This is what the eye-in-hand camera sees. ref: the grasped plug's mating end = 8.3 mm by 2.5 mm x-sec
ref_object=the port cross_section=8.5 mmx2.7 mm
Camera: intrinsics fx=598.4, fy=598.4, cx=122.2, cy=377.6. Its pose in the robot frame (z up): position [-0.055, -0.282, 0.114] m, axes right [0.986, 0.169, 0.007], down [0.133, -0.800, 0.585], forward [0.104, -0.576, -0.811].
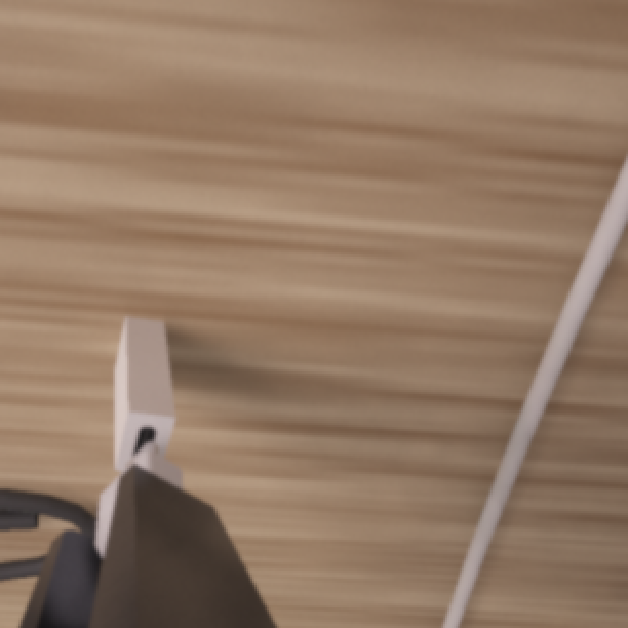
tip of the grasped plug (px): [141, 457]
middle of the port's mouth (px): [144, 444]
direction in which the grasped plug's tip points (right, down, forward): [0.04, -0.51, 0.86]
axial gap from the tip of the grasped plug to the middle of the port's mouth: 3.2 mm
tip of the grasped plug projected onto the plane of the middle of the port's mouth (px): [140, 445]

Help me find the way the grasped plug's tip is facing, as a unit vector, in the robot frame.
[0.06, -0.08, -0.99]

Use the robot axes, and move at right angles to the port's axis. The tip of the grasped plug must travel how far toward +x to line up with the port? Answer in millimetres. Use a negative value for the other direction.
+0.6

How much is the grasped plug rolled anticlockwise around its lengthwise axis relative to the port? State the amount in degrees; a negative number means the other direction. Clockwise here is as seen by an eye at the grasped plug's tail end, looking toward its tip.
-27

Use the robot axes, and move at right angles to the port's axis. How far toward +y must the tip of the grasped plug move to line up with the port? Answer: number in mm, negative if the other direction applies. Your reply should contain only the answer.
+0.2

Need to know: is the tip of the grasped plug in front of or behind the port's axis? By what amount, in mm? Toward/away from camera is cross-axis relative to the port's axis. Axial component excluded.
0.0 mm

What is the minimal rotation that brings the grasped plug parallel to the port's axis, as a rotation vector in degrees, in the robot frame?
[5, 4, 0]

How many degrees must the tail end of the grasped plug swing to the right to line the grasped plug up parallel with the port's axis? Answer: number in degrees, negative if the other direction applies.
+2
